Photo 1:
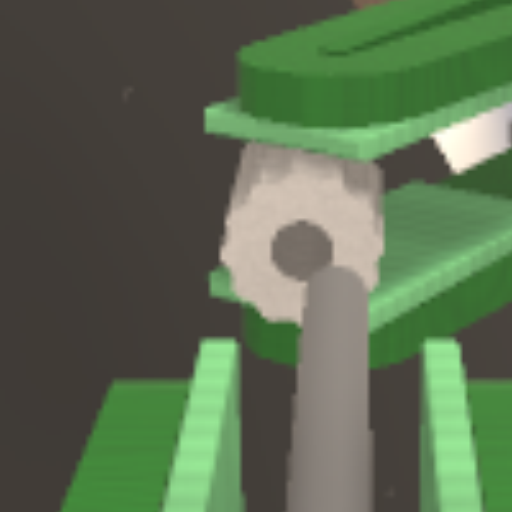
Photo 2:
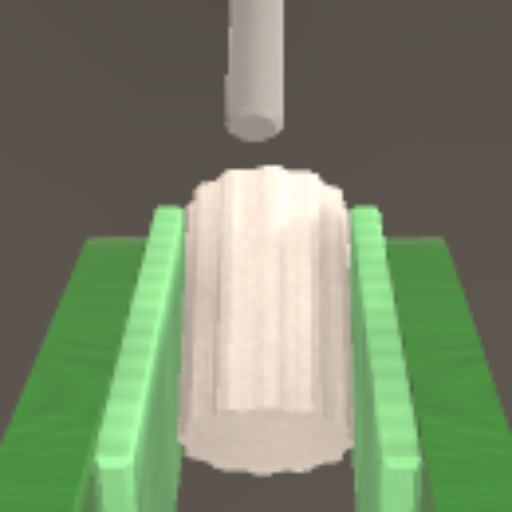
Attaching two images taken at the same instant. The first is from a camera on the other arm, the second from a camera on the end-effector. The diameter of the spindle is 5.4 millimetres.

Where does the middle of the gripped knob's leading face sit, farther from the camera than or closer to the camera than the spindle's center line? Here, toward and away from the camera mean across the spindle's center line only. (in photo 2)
farther
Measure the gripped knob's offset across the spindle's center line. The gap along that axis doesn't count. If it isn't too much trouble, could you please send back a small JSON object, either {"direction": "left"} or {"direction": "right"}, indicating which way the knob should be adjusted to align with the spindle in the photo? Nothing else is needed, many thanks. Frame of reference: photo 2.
{"direction": "left"}
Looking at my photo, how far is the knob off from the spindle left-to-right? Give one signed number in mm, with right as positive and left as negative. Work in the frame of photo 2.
+1.4 mm
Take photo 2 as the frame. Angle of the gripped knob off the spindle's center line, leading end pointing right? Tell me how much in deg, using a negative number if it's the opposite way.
0
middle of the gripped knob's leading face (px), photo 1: [302, 251]
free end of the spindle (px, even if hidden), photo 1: [336, 292]
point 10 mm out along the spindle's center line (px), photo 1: [337, 253]
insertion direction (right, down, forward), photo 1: [0.00, 0.30, -0.95]
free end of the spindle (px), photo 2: [254, 128]
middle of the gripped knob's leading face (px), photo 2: [267, 211]
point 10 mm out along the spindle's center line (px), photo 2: [252, 219]
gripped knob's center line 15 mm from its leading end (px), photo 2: [266, 359]
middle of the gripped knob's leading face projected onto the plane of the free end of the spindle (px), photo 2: [268, 148]
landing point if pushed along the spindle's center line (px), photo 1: [299, 278]
